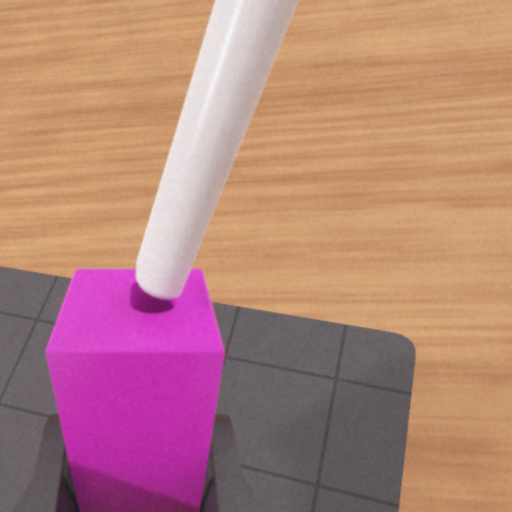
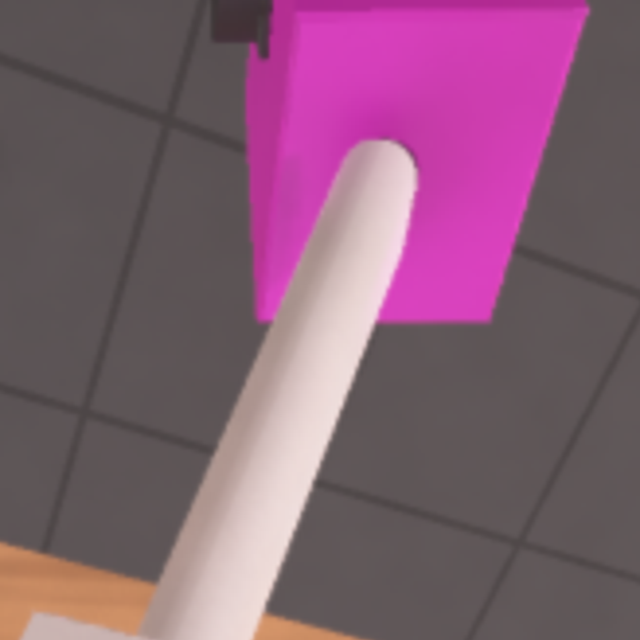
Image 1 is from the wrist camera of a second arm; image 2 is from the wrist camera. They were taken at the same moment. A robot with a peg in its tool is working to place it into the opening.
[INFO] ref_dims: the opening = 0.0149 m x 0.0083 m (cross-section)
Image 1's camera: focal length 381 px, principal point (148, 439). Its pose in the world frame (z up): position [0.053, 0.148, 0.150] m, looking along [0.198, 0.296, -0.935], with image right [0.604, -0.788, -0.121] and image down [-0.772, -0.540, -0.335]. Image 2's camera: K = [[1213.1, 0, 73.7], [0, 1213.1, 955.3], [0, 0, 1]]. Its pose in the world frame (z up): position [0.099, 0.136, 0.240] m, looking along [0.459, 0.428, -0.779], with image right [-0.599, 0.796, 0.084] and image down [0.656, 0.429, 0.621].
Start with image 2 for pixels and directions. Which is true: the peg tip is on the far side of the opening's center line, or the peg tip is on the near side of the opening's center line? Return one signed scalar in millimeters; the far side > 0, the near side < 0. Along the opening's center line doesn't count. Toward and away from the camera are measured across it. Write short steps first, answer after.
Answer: Image 2: leading end at (373, 207), opening at (371, 212)
Image 1: leading end at (156, 281), opening at (152, 294)
Let g be the gap along the axis, d the offset away from image 2's camera, and s the offset to the right in image 2
s ≈ 0.3 mm
In image 2 it looks -0.3 mm out along the axis: 0.56 g + 0.83 d = -0.3
In image 1 it looks 2.2 mm out along the axis: 0.92 g + 0.38 d - 0.12 s = 2.2
Solving: g = 3.6 mm, d = -2.8 mm
Answer: -2.8
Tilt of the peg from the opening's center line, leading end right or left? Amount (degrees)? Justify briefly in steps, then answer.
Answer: Leading end at (373, 207)
50 mm back along its center line: (227, 562)
If it were straight, that would be at (417, 585)
The difference has a component of 184.3 px left
At about 12.06 px/mm, that's 184.3 / 12.06 = 15.3 mm
Its tail end leans asin(15.3 / 50) = 18° that way, so its leading end points right
Answer: 18° right
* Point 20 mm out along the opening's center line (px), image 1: (154, 159)
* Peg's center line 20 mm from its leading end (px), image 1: (205, 140)
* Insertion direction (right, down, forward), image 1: [0.00, 0.72, 0.70]
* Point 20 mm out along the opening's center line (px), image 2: (386, 342)
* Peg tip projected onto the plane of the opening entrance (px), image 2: (370, 185)
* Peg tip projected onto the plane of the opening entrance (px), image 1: (156, 301)
